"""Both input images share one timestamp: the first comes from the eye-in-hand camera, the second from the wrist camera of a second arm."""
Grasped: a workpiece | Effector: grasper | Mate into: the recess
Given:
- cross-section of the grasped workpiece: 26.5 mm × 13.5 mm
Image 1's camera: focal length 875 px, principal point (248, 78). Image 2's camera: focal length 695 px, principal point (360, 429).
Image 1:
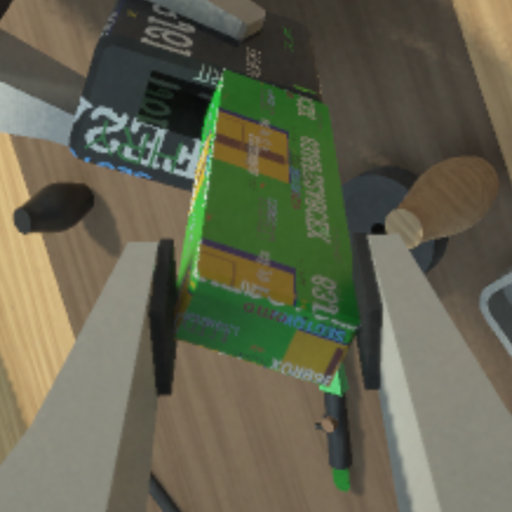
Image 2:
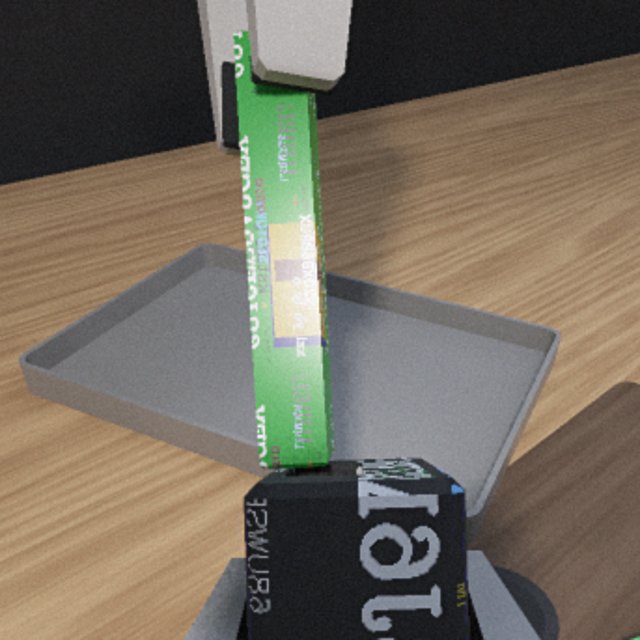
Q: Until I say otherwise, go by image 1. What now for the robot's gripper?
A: Shift the workpiece 16.5 mm to the left and 1.8 mm away from the viewer. Then push it straight in.

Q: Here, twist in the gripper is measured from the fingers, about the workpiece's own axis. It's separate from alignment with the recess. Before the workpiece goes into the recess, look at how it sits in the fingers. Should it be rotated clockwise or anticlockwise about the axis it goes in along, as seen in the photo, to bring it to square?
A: It should be rotated anticlockwise.

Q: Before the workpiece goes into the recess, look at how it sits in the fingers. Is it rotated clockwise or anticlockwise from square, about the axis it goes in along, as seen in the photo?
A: It's rotated clockwise from square.
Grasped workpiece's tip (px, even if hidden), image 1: (266, 110)
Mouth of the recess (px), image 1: (198, 112)
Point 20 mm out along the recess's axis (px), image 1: (192, 150)
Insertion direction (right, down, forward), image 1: [0.00, -0.39, 0.92]
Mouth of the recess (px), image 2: (326, 469)
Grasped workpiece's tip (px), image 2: (300, 462)
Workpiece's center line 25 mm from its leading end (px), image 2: (294, 345)
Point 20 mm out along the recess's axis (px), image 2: (323, 366)
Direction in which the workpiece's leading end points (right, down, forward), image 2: [0.05, 1.00, 0.05]
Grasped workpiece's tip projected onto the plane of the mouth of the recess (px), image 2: (301, 464)
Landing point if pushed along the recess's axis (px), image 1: (266, 109)
